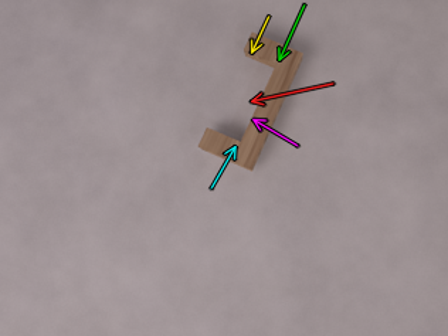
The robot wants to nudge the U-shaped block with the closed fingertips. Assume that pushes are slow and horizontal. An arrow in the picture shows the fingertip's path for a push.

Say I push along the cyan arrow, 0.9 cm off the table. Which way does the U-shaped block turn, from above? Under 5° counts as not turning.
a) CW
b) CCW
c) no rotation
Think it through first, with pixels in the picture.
The push goes from (211, 188) to (235, 146).
In the picture, it goes mostly up.
The center of mass is at (259, 104).
The push's line passes through the center of mass.
Pushing up, through the center of mass, slides it with almost no turn.
Answer: c
